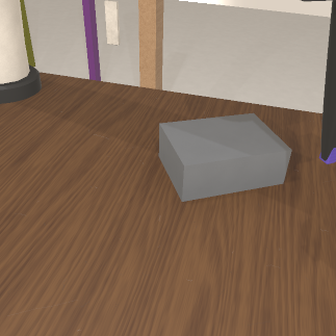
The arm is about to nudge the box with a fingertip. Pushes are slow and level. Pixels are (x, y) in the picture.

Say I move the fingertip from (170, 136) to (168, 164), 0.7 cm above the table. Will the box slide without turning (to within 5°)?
No

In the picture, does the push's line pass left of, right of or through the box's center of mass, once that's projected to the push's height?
Left of it

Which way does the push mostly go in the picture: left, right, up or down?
down
